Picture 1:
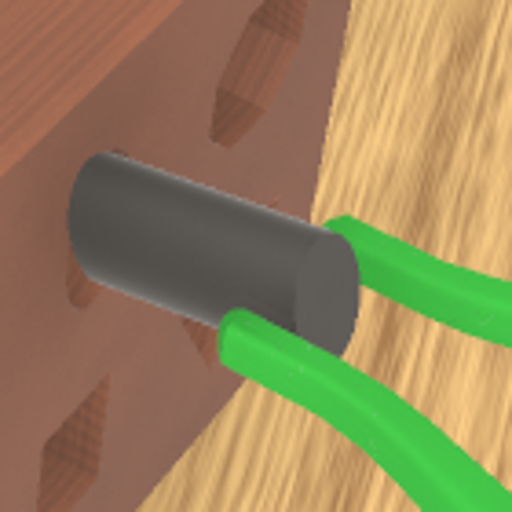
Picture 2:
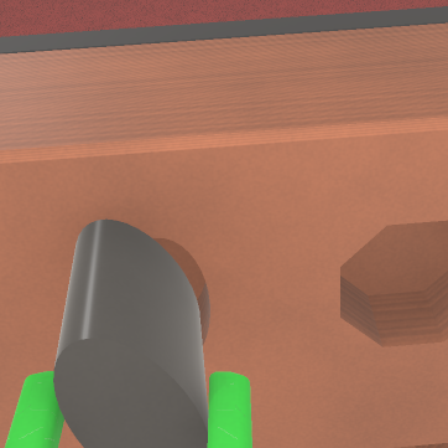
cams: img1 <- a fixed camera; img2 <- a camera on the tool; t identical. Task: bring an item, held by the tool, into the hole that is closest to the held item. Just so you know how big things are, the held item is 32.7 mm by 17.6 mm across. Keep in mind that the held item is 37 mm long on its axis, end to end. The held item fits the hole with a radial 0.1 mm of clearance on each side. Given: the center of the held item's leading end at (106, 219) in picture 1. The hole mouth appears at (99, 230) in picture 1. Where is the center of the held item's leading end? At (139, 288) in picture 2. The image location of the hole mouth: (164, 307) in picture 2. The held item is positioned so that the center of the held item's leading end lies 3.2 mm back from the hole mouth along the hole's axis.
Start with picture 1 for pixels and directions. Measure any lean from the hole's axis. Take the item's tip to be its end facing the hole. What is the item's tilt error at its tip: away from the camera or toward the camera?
The tip is off by 4° away from the camera.
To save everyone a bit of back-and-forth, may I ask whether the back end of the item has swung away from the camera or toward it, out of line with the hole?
Toward
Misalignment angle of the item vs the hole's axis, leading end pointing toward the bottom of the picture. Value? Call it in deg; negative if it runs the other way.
7
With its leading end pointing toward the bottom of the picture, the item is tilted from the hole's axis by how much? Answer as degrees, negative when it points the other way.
7
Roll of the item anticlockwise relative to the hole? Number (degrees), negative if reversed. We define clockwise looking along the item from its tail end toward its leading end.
28
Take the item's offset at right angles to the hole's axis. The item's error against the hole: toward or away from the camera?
Toward
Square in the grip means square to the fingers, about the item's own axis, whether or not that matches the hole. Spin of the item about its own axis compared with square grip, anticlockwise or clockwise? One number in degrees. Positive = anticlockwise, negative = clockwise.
32
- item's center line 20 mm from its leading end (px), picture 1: (223, 262)
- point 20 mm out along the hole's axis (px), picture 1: (209, 288)
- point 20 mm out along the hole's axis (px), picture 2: (162, 382)
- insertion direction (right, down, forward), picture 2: [-0.07, -0.47, 0.88]
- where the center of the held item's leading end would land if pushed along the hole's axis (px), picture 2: (140, 277)
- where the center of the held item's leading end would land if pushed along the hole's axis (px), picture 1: (89, 210)
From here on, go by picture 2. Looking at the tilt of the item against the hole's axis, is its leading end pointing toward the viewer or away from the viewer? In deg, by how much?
8° away
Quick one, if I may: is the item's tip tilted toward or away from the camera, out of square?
Away
